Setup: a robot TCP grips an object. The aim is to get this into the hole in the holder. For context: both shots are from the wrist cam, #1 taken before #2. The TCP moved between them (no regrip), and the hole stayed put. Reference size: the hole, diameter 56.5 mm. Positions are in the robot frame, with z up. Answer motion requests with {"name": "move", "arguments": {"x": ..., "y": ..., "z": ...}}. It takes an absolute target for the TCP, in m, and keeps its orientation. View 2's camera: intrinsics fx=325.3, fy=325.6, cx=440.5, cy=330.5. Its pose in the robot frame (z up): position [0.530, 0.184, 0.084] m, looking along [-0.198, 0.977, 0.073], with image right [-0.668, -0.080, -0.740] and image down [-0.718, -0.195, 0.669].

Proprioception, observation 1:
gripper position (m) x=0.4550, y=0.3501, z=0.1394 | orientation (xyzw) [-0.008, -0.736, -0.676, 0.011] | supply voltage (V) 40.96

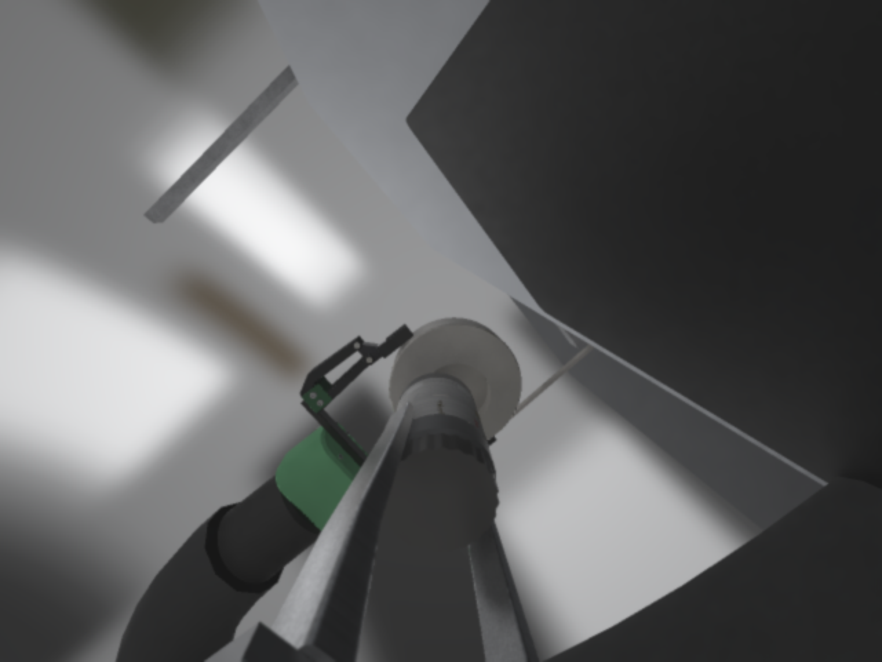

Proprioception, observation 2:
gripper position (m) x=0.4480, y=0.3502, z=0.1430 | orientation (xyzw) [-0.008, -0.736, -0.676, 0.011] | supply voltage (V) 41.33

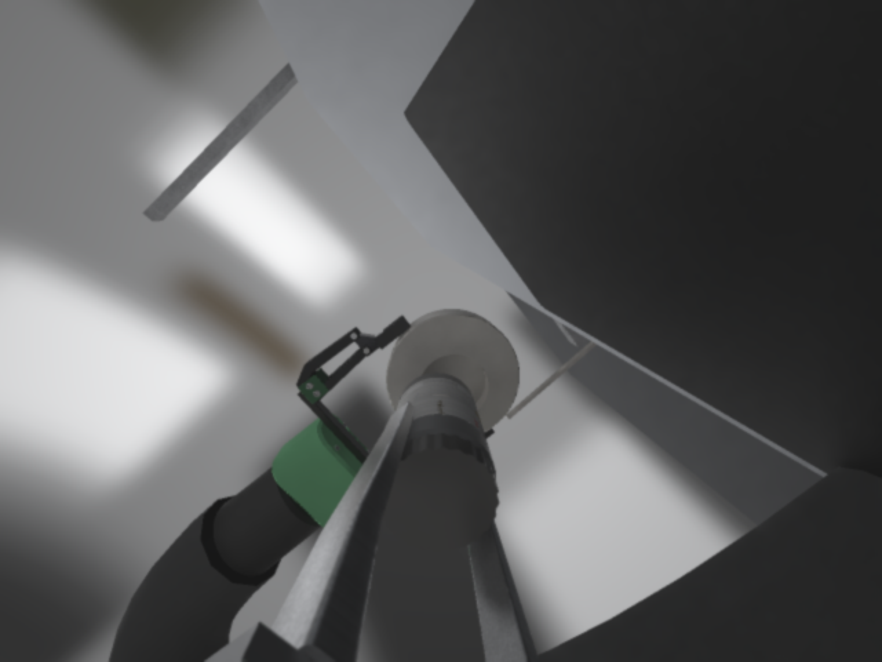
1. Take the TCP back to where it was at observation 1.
{"name": "move", "arguments": {"x": 0.4550, "y": 0.3501, "z": 0.1394}}
